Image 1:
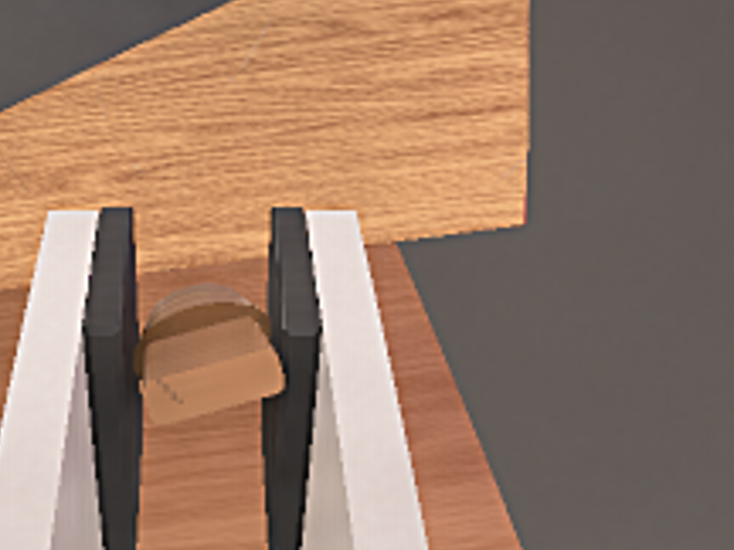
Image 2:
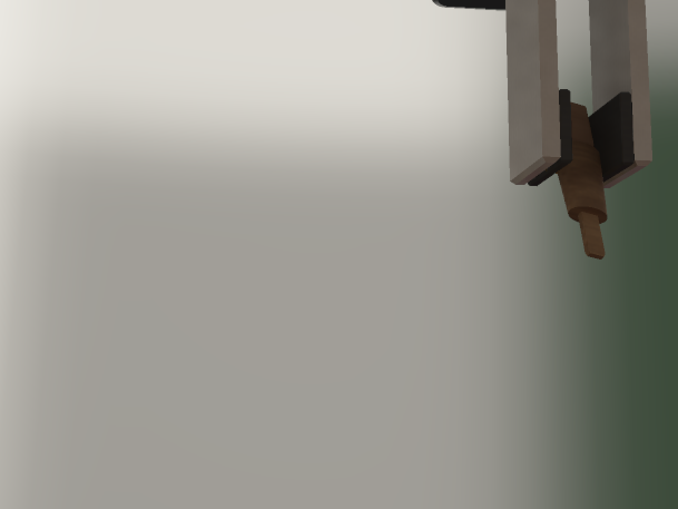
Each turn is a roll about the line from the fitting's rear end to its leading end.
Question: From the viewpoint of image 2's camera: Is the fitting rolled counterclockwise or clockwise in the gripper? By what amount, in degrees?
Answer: clockwise, 15 degrees
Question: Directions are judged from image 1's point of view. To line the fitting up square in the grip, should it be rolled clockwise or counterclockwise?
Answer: clockwise
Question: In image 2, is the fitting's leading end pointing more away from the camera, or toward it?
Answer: toward
